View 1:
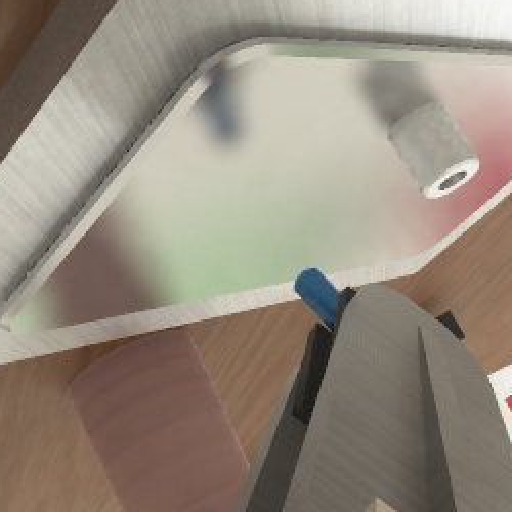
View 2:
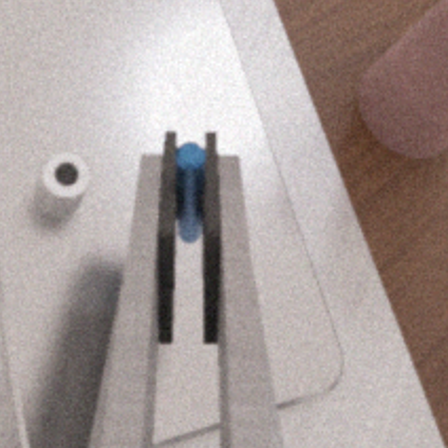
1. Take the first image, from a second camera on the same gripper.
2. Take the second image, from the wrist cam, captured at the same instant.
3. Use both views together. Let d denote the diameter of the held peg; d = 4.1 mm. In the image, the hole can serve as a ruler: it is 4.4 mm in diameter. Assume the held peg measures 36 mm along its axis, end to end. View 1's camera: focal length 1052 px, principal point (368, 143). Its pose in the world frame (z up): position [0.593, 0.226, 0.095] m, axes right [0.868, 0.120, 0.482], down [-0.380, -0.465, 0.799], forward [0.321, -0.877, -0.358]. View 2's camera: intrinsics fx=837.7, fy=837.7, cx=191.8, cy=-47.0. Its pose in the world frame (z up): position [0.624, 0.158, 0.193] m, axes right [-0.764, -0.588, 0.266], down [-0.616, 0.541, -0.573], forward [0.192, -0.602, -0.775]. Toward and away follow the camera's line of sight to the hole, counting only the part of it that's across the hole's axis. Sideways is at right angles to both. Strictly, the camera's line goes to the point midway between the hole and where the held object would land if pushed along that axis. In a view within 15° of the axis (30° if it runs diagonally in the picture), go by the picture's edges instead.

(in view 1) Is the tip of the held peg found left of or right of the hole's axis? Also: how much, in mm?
Left, 23 mm

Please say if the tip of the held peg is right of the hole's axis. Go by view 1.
No

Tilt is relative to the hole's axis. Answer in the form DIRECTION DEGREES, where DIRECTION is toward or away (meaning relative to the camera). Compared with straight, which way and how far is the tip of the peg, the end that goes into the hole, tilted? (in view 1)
away 7

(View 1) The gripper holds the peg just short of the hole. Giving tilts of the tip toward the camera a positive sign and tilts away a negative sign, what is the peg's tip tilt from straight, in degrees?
-7°
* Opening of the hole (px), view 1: (452, 180)
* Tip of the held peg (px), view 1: (303, 276)
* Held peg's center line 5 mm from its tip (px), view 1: (328, 303)
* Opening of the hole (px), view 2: (66, 174)
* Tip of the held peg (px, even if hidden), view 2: (189, 232)
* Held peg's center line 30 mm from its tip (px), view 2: (190, 168)
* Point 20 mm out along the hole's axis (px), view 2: (86, 125)
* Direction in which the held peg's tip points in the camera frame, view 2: [-0.01, 0.57, 0.82]
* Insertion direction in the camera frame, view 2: [-0.27, 0.57, 0.78]
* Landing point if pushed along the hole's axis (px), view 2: (187, 234)
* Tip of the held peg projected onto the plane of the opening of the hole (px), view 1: (299, 269)

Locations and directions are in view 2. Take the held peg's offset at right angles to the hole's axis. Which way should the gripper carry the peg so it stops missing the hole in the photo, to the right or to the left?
It should carry it to the left.

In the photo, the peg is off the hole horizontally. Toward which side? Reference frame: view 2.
The right side
